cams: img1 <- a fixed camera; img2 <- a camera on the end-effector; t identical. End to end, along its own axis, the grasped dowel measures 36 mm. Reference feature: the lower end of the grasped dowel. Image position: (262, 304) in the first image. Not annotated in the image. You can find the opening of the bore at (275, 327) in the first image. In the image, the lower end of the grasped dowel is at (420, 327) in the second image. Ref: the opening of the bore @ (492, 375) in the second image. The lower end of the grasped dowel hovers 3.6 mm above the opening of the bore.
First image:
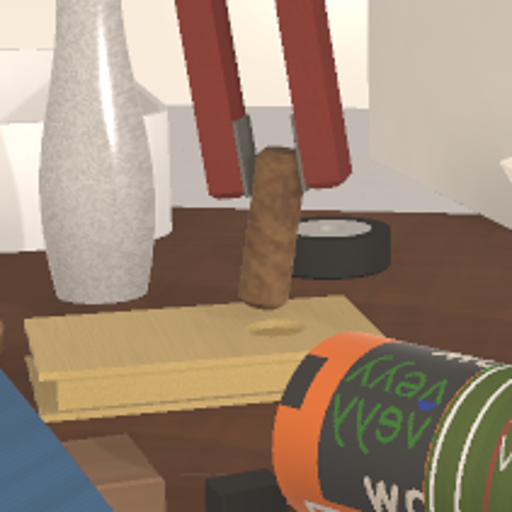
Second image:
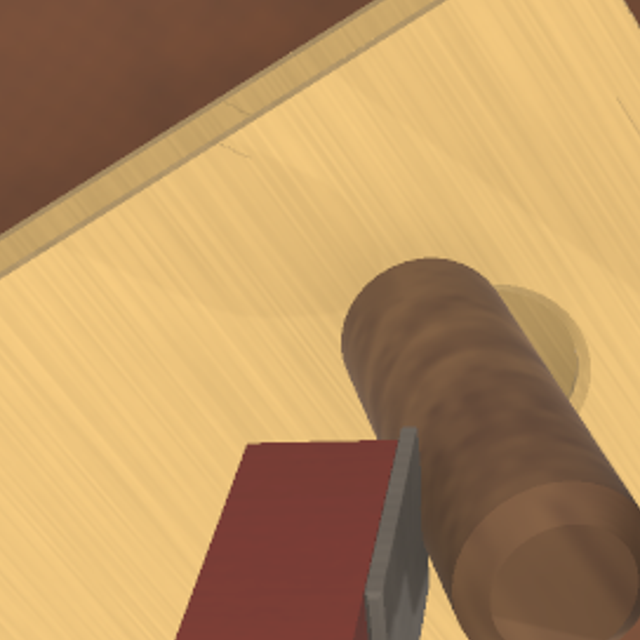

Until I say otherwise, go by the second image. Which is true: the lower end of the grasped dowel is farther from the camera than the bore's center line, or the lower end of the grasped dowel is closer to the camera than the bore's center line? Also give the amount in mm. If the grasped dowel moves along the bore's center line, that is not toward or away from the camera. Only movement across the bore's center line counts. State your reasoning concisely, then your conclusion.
The second image: tip at (420, 327), bore at (492, 375)
The first image: tip at (262, 304), bore at (275, 327)
Let g be the gap along the axis, d the offset away from the second image's camera, and s the offset to the right in the second image
s ≈ -4.3 mm
In the second image it looks -4.0 mm out along the axis: 0.43 g + 0.9 d + 0.03 s = -4.0
In the first image it looks 5.3 mm out along the axis: 0.96 g - 0.26 d - 0.06 s = 5.3
Solving: g = 3.6 mm, d = -6.0 mm
Answer: Closer, 6.0 mm

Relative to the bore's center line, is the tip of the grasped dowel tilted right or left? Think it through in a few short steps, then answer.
Tip at (420, 327)
30 mm back along its center line: (537, 541)
If it were straight, that would be at (449, 556)
The difference has a component of 88.8 px right
At about 18.89 px/mm, that's 88.8 / 18.89 = 4.7 mm
Its tail end leans asin(4.7 / 30) = 9° that way, so its tip points left
Answer: Left
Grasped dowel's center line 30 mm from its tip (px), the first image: (279, 175)
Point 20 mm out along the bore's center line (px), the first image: (273, 239)
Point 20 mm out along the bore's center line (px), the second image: (520, 516)
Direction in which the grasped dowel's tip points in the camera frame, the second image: [-0.31, -0.39, 0.87]
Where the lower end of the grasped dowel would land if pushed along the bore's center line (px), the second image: (417, 306)
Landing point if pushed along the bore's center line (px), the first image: (262, 320)

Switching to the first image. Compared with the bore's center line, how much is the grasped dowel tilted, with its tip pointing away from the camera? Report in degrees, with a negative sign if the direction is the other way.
2
